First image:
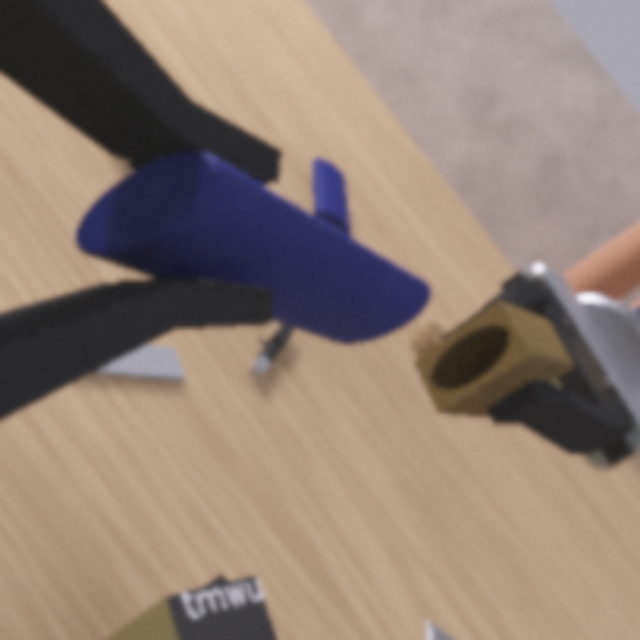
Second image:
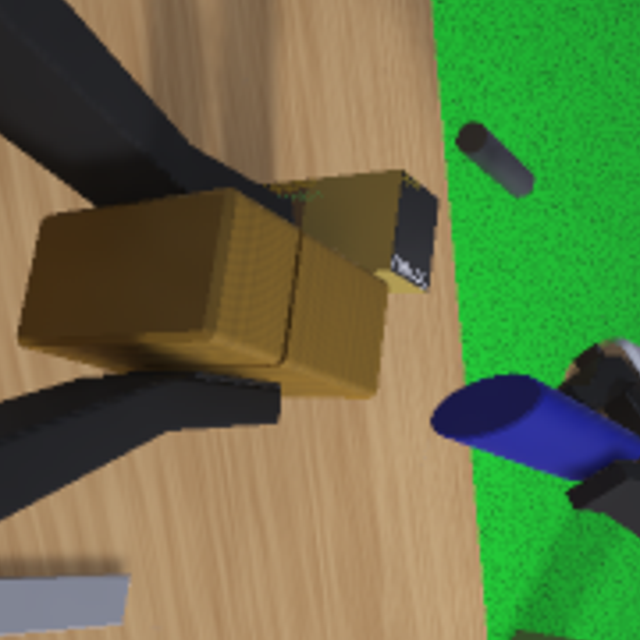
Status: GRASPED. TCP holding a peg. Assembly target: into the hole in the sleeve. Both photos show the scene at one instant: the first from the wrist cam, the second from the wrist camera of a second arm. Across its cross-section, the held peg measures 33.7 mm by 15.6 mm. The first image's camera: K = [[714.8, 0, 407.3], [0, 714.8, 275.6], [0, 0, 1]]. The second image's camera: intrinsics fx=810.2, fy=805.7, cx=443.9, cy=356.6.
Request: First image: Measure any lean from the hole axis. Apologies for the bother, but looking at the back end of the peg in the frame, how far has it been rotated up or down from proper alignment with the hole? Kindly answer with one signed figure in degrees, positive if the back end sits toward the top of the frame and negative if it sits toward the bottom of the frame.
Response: +5°

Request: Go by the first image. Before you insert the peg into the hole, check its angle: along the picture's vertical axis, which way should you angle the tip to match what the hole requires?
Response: Up

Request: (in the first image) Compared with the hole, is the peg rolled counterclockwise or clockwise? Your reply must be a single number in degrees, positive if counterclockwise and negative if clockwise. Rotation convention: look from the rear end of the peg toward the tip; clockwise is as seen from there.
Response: -15

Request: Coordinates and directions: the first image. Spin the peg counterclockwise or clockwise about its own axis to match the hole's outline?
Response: counterclockwise

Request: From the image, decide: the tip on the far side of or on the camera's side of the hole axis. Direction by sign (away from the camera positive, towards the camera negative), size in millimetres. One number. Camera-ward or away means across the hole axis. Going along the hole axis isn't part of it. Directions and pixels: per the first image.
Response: -6.5

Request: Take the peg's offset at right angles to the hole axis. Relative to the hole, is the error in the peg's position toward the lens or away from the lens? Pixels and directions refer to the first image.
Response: Toward the lens

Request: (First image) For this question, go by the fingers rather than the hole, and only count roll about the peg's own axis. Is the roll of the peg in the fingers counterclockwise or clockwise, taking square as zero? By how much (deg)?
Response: 18° counterclockwise

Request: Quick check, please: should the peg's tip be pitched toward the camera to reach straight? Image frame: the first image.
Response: Yes

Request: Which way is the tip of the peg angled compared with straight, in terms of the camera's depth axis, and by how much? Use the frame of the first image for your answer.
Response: Away from the camera, 2°

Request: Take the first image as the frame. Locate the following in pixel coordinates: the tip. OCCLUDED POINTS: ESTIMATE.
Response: [376, 311]

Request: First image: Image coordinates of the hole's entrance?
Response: [469, 358]

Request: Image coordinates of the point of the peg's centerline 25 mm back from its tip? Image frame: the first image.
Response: [320, 285]

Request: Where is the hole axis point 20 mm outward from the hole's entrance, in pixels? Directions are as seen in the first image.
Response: [440, 351]

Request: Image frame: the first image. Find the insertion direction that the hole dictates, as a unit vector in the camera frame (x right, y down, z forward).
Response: [0.54, 0.20, 0.82]

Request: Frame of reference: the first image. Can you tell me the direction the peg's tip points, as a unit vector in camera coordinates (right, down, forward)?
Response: [0.48, 0.28, 0.83]

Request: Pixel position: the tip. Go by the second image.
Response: [483, 406]

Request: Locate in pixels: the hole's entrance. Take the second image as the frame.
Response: [293, 341]

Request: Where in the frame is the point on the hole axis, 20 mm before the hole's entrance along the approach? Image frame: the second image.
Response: [352, 365]

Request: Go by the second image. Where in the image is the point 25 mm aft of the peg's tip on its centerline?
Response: [527, 425]

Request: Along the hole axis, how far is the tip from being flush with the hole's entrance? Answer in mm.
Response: 67.1 mm

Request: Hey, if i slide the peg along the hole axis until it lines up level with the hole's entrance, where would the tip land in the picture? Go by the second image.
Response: [334, 341]

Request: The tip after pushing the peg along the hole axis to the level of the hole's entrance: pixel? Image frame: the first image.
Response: [490, 342]
